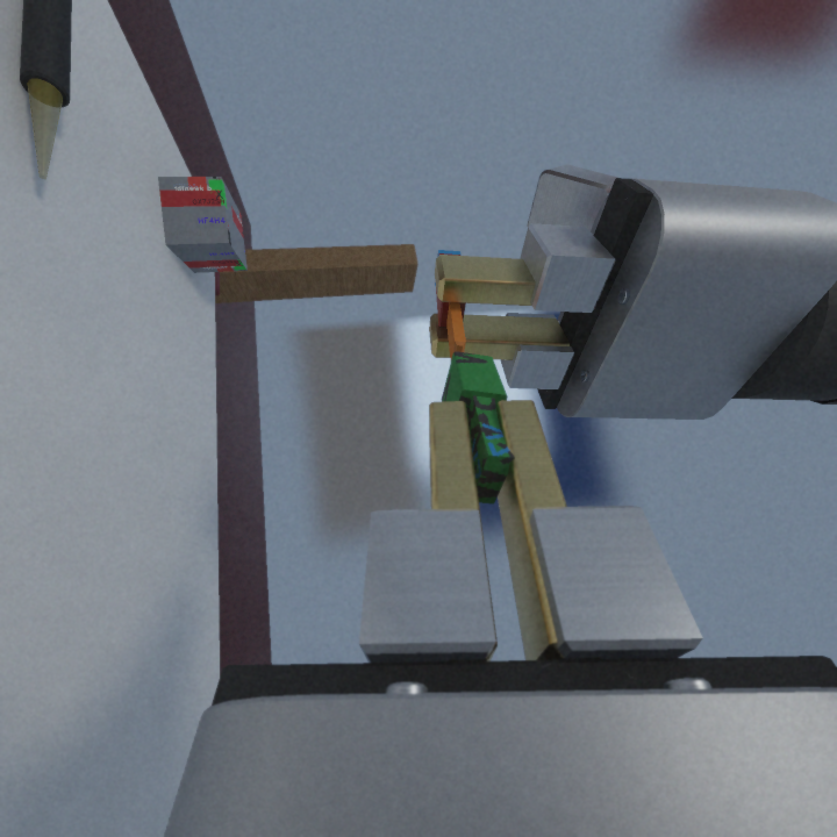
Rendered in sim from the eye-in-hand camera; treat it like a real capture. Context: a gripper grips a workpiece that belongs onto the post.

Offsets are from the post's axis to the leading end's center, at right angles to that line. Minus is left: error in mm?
1.3 mm
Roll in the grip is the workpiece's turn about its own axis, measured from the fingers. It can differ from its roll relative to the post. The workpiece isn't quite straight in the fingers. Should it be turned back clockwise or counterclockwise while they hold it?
It should be turned back counterclockwise, 11 degrees.
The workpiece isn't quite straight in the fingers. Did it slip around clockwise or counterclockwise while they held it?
It slipped around clockwise, 11 degrees.
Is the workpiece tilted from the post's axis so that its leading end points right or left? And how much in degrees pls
left, 3°
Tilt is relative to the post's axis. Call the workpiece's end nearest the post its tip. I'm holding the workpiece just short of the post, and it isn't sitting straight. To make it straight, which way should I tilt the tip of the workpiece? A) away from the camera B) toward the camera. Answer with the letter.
B
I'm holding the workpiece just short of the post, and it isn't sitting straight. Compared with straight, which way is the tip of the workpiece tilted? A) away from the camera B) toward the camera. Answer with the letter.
A
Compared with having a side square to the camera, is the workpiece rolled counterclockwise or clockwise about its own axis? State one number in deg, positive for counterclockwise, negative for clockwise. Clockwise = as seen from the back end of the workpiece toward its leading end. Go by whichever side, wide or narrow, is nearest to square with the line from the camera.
-26
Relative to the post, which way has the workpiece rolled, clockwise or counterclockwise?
clockwise
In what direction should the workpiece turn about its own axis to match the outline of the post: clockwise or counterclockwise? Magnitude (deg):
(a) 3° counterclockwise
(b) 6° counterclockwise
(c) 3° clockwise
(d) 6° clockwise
b
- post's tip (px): x=458, y=355
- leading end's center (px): x=466, y=379
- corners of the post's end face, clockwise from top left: x=457, y=345, x=462, y=345, x=459, y=364, x=454, y=364
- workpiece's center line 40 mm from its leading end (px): x=489, y=474
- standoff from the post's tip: 11.7 mm
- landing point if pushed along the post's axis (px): x=462, y=356
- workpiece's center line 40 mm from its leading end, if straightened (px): x=481, y=489
